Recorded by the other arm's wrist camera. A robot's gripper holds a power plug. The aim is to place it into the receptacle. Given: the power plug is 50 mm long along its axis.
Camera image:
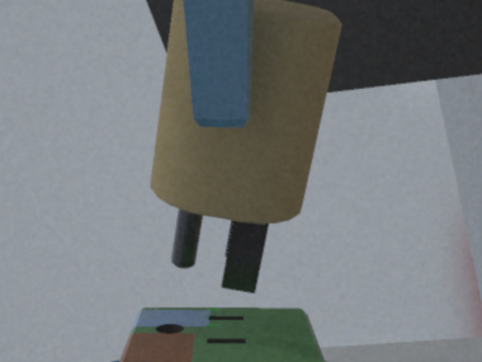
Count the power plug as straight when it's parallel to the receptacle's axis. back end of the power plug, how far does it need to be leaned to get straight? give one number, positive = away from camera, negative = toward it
+13°
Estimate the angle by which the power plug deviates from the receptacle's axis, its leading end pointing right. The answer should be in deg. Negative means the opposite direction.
-9
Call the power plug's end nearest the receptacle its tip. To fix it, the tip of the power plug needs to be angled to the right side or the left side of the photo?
It needs to be angled to the right side.
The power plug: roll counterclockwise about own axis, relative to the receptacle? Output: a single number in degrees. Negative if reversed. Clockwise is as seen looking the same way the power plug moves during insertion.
-2
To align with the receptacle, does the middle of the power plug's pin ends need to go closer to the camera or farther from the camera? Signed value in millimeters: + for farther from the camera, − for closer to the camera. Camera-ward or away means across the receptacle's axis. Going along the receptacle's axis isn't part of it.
0.2
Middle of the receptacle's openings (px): [199, 328]
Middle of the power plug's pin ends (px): [212, 269]
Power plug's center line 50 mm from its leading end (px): [258, 3]
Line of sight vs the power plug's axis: 63 degrees
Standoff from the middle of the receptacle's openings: 12.0 mm
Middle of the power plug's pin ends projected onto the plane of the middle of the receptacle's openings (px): [212, 329]
